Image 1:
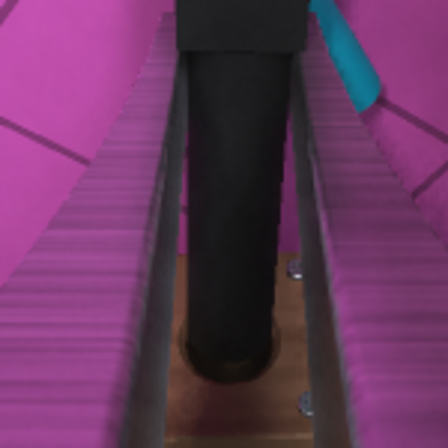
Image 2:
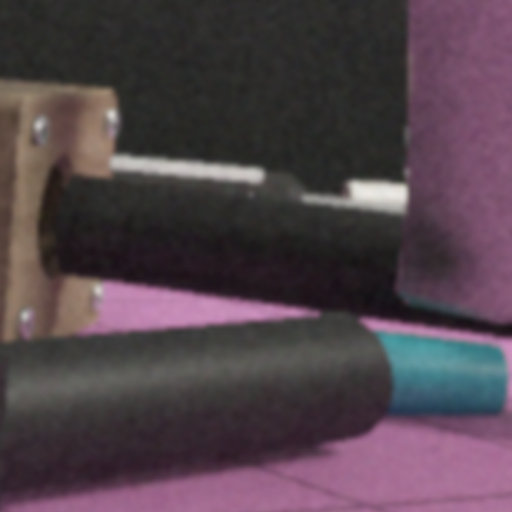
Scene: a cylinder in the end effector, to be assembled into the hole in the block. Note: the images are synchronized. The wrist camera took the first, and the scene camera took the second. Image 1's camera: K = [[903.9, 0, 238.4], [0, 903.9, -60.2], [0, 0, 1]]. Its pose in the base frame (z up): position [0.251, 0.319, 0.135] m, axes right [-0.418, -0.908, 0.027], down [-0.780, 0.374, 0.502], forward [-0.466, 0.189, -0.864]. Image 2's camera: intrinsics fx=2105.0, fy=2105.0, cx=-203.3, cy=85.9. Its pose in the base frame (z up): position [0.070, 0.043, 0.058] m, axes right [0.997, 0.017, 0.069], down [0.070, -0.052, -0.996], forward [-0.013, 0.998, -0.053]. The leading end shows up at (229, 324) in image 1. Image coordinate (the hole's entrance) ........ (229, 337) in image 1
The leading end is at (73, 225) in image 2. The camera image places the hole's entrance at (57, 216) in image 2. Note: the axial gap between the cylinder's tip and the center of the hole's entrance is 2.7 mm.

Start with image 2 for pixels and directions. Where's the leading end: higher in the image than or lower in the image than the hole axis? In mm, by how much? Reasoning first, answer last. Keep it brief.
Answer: Leading end at (73, 225), hole at (57, 216)
Gap along the axis ≈ 2.7 mm
Pushed straight in, it lands at (57, 223)
Its miss has a component of 6.3 px down in the image
Scale that way ≈ 6.18 px/mm
Offset = 6.3 / 6.18 = 1.0 mm
So: 1.0 mm lower
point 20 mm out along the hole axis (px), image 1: (229, 268)
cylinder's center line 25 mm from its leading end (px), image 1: (232, 233)
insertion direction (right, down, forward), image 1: [0.00, 0.86, 0.50]
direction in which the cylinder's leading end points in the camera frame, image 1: [-0.03, 0.87, 0.49]
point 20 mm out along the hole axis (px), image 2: (178, 231)
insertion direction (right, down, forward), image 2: [-0.90, -0.09, 0.43]
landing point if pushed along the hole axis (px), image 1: (229, 333)
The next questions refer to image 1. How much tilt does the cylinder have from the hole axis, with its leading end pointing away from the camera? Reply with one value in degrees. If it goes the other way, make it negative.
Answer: -1
